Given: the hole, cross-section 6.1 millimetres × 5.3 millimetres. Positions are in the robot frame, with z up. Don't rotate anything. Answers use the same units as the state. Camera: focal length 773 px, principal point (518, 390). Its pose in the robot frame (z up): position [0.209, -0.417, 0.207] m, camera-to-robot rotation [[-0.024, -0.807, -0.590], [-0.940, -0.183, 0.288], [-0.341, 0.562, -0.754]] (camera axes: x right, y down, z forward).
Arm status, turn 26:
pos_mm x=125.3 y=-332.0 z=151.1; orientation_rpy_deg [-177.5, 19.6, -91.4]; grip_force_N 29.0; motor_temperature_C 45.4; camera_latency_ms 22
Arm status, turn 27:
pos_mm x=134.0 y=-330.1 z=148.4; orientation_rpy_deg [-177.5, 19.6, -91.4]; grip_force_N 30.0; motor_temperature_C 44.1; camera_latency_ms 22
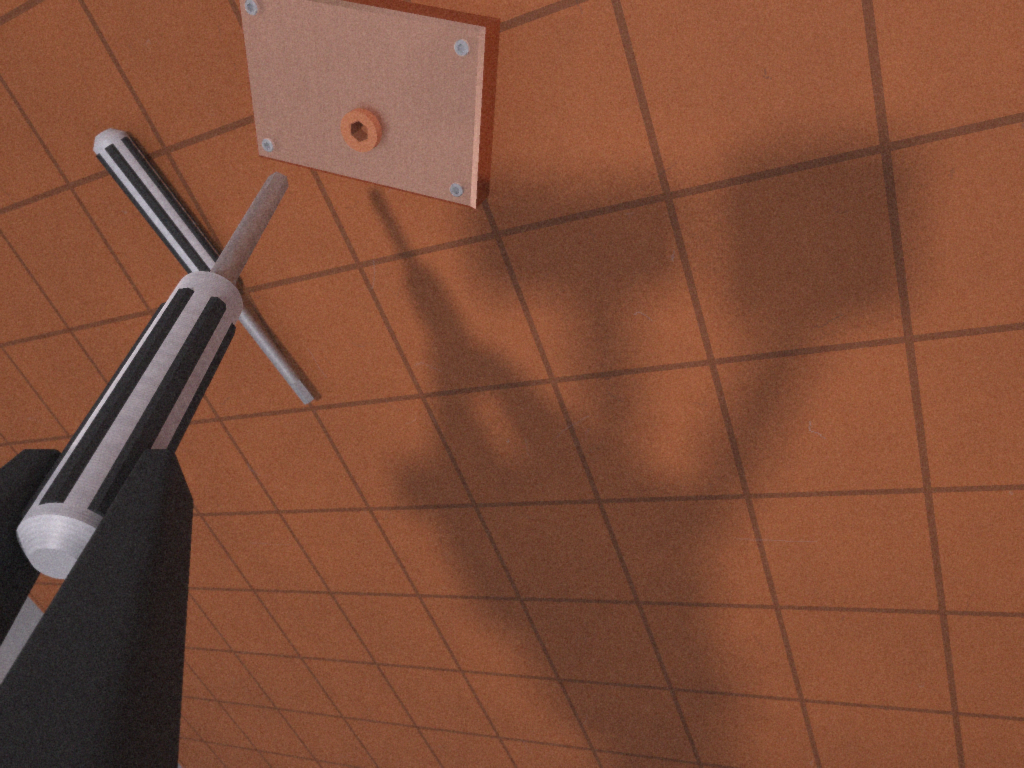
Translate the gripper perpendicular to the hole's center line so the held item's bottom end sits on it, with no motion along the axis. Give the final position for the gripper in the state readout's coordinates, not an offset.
x=133.8 y=-330.1 z=148.4
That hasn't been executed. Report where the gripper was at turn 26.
x=125.3 y=-332.0 z=151.1
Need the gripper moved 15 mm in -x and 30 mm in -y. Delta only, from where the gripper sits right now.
x=-15.0 y=-30.0 z=0.0
